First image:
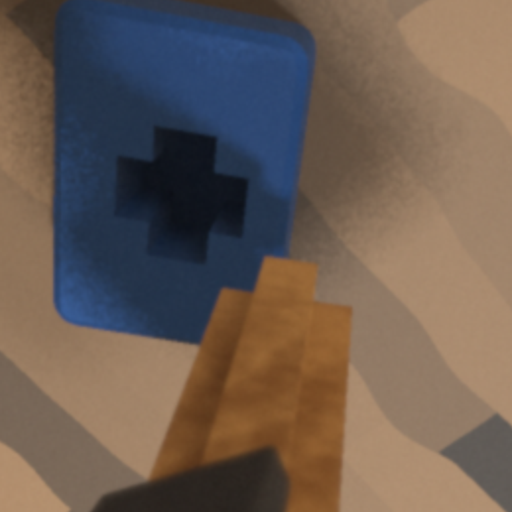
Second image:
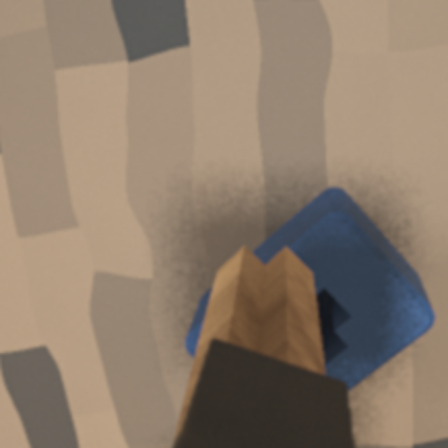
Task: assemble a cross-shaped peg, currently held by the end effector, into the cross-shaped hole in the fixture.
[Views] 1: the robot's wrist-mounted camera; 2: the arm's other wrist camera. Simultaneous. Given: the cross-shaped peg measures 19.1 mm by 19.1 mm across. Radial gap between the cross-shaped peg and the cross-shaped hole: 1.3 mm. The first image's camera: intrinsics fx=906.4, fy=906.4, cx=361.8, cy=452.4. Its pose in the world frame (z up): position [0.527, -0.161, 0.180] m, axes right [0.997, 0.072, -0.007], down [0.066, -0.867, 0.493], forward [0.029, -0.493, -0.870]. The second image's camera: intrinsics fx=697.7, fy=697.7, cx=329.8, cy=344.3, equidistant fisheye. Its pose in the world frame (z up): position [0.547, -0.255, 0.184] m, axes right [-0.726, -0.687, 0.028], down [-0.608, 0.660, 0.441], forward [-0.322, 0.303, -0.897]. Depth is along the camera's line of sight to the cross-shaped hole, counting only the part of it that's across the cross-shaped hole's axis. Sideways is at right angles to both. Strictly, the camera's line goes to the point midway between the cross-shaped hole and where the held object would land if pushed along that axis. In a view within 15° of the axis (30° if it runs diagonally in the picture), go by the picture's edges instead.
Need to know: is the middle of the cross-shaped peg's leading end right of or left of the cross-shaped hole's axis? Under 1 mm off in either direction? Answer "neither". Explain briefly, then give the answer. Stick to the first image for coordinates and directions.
Leading end at x=285, y=321, cross-shaped hole at x=180, y=197
Gap along the axis ≈ 26.9 mm
Pushed straight in, it lands at x=297, y=264
Its miss has a component of 133.9 px right
Scale that way ≈ 6.0 px/mm
Offset = 133.9 / 6.0 = 22.3 mm
So: right
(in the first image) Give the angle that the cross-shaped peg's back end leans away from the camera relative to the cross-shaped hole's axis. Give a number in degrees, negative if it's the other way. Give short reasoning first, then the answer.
If it were straight, the cross-shaped peg would be seen about 22° from end-on
It's seen about 25° from end-on
Its back end leans 25 - 22 = 3° farther from the camera, so its leading end points closer to the camera
So: 3
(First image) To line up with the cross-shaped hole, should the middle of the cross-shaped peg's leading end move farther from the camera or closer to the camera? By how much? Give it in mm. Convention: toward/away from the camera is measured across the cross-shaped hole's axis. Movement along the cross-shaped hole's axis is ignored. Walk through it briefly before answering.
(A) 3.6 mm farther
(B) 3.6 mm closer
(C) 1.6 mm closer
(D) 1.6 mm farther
The first image: leading end at x=285, y=321, cross-shaped hole at x=180, y=197
The second image: leading end at x=264, y=291, cross-shaped hole at x=304, y=329
Let g be the gap along the axis, d the offset away from the first image's camera, and s the offset to the right in the first image
s ≈ 22.3 mm
In the first image it looks 4.9 mm out along the axis: 0.31 g + 0.93 d - 0.22 s = 4.9
In the second image it looks -7.6 mm out along the axis: 0.42 g - 0.39 d - 0.82 s = -7.6
Solving: g = 26.9 mm, d = 1.6 mm
So: C
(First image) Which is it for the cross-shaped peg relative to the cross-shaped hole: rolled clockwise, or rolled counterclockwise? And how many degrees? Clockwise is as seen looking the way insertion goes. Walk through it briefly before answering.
Across its leading end, its midline runs from x=220, y=312 to x=349, y=330
Matched to the cross-shaped hole, that would run from x=220, y=310 to x=348, y=331
So it's rolled about 2° counterclockwise
So: 2 deg counterclockwise
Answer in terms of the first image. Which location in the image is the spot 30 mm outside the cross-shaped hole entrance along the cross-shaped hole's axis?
x=141, y=251
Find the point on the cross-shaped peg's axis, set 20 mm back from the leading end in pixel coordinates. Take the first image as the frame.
x=271, y=384
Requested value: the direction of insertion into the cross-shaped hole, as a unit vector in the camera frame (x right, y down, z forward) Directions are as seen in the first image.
[0.01, -0.49, 0.87]
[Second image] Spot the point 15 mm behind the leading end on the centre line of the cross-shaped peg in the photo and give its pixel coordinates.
x=262, y=319
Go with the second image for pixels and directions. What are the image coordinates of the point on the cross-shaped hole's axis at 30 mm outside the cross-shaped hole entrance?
x=304, y=389
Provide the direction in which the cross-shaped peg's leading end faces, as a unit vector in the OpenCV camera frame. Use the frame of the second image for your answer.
[-0.06, -0.41, 0.91]
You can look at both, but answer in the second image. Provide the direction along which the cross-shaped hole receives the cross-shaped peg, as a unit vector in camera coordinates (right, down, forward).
[-0.03, -0.44, 0.90]
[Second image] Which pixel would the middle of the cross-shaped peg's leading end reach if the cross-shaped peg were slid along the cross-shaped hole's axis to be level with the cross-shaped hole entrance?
x=271, y=248
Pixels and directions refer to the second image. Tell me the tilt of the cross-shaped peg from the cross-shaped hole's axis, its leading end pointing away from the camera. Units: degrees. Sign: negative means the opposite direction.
2
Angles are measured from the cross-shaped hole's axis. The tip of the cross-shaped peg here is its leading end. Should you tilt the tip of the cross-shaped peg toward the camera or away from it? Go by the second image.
toward
